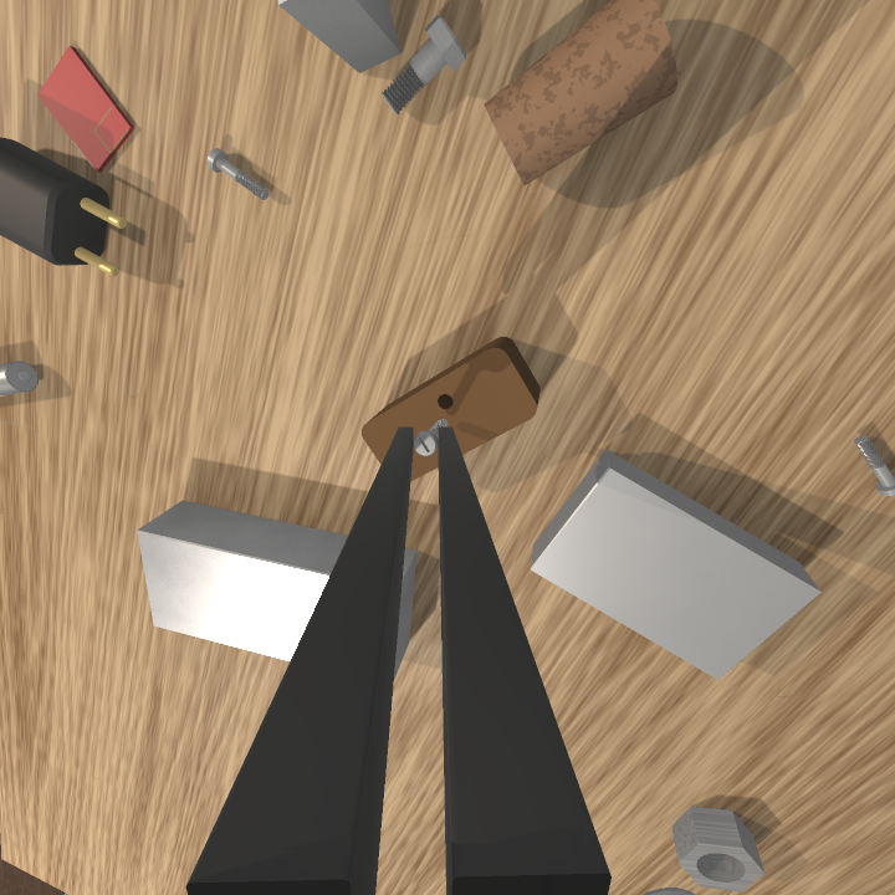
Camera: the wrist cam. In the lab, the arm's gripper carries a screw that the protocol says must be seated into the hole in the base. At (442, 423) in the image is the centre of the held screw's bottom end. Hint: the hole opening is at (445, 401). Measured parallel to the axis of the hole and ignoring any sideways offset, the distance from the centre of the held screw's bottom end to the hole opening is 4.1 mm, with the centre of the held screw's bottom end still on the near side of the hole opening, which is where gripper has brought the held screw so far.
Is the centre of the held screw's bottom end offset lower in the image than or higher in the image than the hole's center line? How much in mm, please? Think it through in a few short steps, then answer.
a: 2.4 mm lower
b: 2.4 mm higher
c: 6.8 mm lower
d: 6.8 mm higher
Leading end at (442, 423), hole at (445, 401)
Gap along the axis ≈ 4.1 mm
Pushed straight in, it lands at (445, 420)
Its miss has a component of 18.4 px toward the bottom of the picture
Scale that way ≈ 2.72 px/mm
Offset = 18.4 / 2.72 = 6.8 mm
Answer: c
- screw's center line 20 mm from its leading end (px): (426, 442)
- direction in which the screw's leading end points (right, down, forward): [0.24, -0.33, 0.91]
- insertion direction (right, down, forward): [0.22, -0.36, 0.91]
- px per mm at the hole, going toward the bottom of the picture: 2.8
